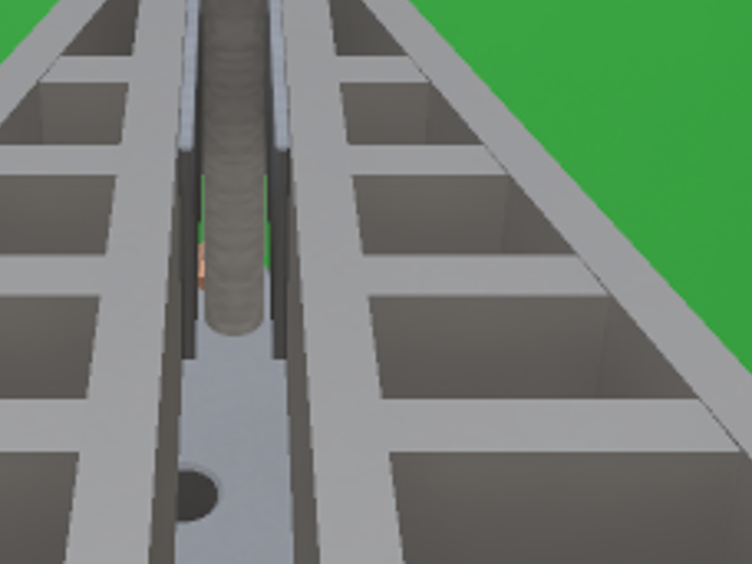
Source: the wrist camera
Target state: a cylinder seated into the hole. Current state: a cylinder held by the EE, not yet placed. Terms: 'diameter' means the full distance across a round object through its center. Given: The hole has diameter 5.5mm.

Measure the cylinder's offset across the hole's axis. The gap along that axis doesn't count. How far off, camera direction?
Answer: 9.2 mm too far from the camera.
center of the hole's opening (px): (182, 491)
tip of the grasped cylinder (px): (234, 316)
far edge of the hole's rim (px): (182, 465)
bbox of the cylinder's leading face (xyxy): [204, 298, 263, 336]
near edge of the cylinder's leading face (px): (234, 336)
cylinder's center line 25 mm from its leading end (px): (234, 40)
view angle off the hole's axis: 45°
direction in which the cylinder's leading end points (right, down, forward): [0.00, 0.90, 0.44]
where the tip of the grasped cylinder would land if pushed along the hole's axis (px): (234, 408)
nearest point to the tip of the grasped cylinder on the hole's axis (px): (180, 396)
